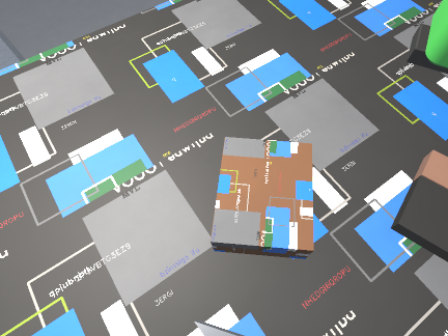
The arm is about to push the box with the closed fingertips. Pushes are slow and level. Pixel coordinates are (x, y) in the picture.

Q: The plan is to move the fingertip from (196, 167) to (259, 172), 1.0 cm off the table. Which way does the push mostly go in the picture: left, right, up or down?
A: right

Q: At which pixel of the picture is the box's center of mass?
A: (264, 196)

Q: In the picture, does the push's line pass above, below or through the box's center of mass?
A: Above it

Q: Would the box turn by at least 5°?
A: Yes
